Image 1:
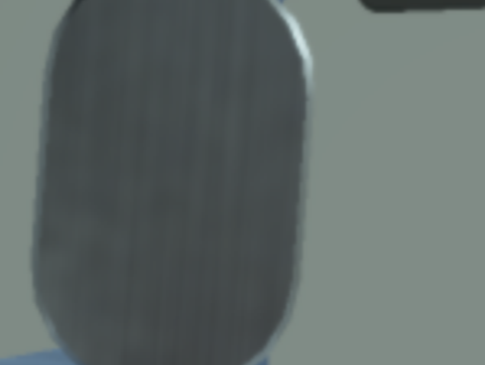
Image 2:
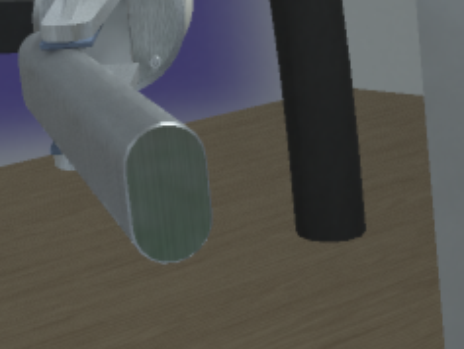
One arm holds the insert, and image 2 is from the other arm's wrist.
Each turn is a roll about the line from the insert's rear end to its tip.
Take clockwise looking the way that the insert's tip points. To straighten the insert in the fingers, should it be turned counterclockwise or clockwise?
Counterclockwise
